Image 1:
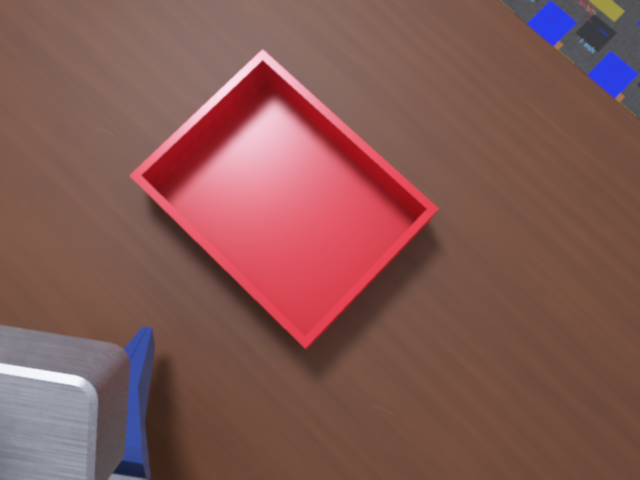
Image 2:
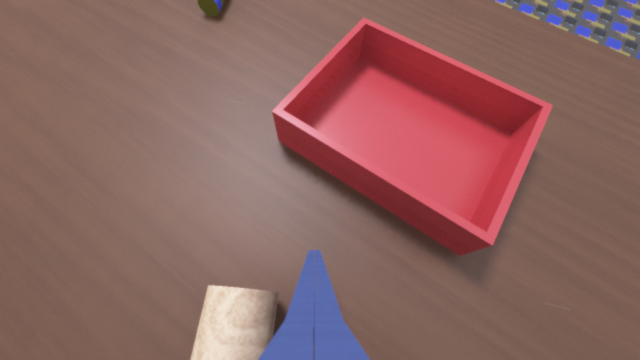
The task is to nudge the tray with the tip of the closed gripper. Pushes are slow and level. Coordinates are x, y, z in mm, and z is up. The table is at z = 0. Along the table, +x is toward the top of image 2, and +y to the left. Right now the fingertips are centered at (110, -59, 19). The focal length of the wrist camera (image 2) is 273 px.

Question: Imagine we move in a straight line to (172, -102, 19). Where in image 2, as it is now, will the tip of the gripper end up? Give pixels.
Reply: (394, 142)

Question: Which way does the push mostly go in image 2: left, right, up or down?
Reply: up

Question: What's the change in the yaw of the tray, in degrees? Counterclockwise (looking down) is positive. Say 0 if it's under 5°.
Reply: 0

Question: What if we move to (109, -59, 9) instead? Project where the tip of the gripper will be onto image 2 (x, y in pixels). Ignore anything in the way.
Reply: (314, 264)

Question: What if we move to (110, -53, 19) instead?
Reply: (300, 260)

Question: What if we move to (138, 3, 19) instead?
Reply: (186, 199)

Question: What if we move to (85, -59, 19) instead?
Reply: (313, 323)
